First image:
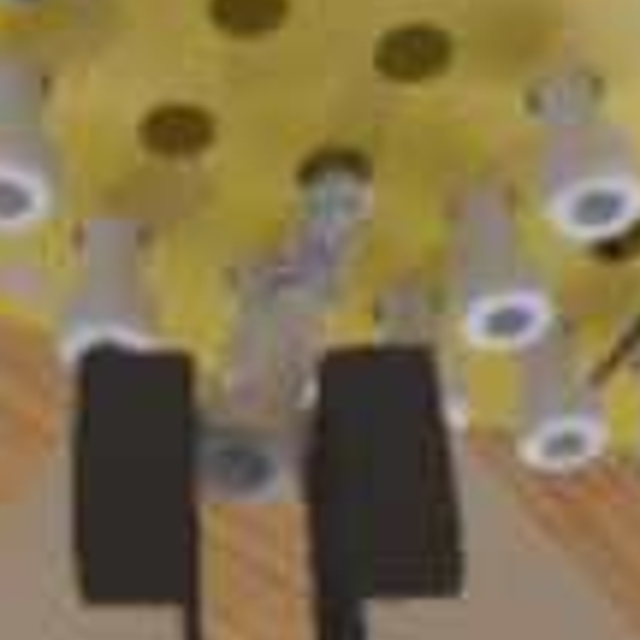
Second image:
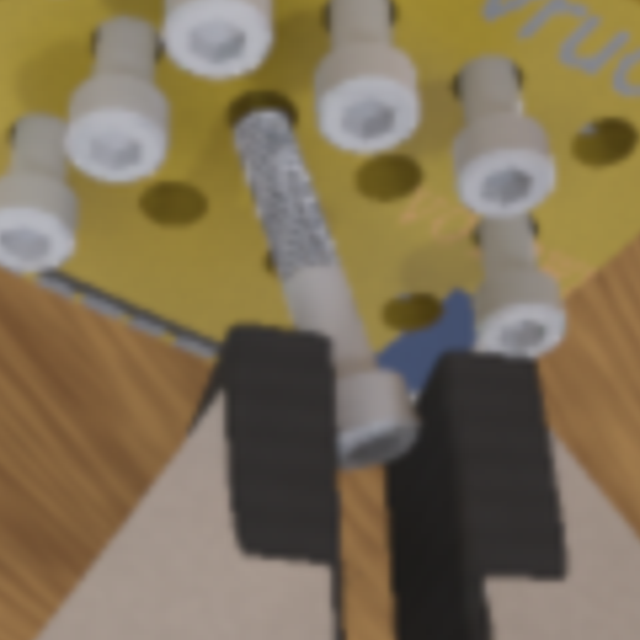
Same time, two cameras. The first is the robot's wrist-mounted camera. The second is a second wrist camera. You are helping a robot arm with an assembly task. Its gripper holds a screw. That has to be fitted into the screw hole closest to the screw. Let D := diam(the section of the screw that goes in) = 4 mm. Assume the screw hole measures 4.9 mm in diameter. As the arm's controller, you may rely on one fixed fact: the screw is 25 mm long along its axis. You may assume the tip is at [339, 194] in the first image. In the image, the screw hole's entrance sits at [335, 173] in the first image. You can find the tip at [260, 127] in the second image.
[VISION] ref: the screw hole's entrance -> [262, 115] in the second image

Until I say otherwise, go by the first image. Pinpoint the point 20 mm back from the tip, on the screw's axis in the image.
[264, 407]

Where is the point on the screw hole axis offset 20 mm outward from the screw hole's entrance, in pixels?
[365, 418]

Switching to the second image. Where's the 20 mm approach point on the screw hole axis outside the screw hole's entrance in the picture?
[262, 340]

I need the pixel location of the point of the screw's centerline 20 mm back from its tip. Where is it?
[347, 380]

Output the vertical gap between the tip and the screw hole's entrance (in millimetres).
1.6 mm

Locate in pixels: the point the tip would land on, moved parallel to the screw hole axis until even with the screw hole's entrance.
[260, 111]

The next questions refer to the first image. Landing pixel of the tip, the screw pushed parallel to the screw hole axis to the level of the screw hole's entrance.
[337, 176]

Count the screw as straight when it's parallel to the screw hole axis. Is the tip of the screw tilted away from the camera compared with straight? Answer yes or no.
yes

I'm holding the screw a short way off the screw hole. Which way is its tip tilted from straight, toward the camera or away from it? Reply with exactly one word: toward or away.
away

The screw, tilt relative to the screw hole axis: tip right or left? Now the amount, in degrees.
right, 16°
